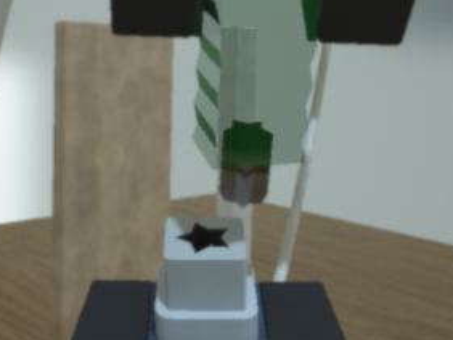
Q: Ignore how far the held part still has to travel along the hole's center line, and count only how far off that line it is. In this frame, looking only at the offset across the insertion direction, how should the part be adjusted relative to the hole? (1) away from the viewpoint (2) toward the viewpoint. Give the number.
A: 1

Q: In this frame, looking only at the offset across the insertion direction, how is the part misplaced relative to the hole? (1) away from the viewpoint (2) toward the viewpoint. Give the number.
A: 2

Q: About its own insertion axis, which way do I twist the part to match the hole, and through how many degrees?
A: Clockwise, through 16 degrees.

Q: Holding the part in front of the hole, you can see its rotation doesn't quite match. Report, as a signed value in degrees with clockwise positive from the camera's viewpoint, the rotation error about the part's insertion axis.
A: -16 degrees

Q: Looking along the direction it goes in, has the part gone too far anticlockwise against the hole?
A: Yes

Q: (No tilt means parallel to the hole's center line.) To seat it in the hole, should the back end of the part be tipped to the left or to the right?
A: left

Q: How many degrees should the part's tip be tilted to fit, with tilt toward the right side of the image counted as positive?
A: 4°

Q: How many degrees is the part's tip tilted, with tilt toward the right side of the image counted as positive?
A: -4°

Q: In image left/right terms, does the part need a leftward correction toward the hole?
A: Yes

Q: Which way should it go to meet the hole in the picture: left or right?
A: Left

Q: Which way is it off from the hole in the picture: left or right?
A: Right
